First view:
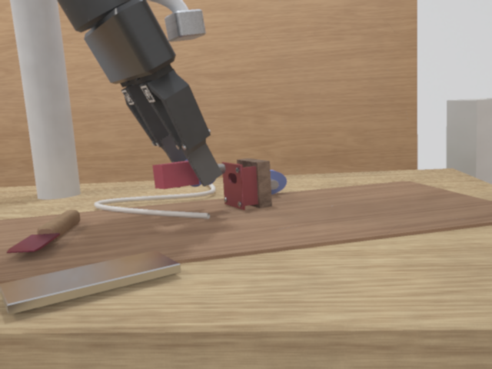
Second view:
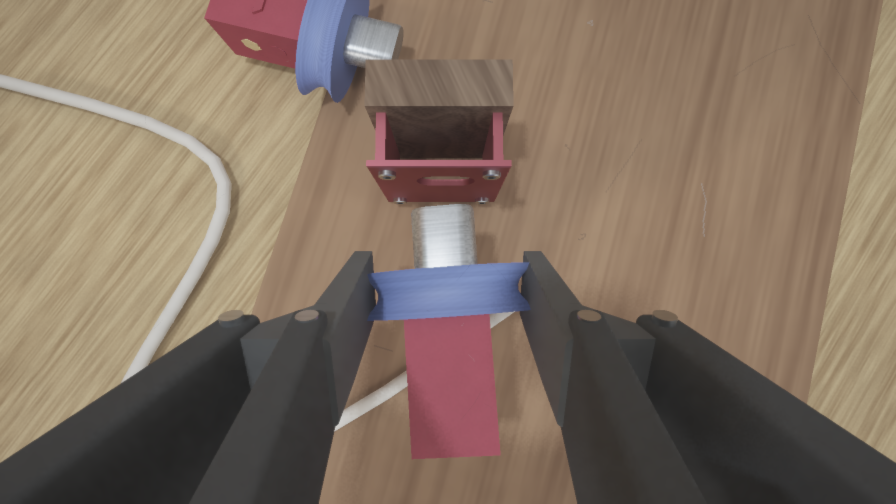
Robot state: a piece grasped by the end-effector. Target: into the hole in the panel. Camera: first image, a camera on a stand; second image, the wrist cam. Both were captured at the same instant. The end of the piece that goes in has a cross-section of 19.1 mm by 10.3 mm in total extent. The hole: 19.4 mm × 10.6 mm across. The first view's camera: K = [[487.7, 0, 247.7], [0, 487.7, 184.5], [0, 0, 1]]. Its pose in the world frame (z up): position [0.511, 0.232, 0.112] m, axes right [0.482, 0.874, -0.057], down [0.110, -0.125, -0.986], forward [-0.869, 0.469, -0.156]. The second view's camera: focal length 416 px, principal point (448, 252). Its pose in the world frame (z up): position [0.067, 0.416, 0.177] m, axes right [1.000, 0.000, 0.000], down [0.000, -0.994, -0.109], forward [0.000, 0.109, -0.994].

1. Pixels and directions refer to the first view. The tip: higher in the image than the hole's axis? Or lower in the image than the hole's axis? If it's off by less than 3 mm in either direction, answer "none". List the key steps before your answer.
Tip at (221, 168), hole at (232, 178)
Gap along the axis ≈ 11.8 mm
Pushed straight in, it lands at (231, 167)
Its miss has a component of 11.0 px toward the top of the picture
Scale that way ≈ 0.97 px/mm
Offset = 11.0 / 0.97 = 11.3 mm
Final answer: Higher

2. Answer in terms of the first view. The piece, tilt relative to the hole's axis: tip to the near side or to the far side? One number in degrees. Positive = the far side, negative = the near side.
4

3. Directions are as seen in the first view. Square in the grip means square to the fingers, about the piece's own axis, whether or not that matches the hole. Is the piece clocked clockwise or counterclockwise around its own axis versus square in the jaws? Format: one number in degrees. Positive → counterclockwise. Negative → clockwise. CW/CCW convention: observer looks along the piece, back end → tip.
4

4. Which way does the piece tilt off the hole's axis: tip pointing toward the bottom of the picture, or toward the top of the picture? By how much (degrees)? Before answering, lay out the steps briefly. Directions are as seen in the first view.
Tip at (221, 168)
50 mm back along its center line: (175, 174)
If it were straight, that would be at (174, 174)
The difference has a component of 0.6 px toward the bottom of the picture
At about 1.04 px/mm, that's 0.6 / 1.04 = 0.6 mm
Its back end leans asin(0.6 / 50) = 1° that way, so its tip points toward the top of the picture
Final answer: 1 degree up

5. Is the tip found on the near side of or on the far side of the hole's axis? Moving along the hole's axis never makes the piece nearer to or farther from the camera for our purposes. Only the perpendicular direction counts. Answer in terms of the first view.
Near side
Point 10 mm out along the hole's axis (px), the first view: (223, 179)
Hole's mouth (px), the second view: (445, 181)
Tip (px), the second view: (442, 208)
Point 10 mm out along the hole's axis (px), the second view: (445, 210)
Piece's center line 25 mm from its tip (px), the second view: (447, 291)
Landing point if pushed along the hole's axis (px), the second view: (442, 171)
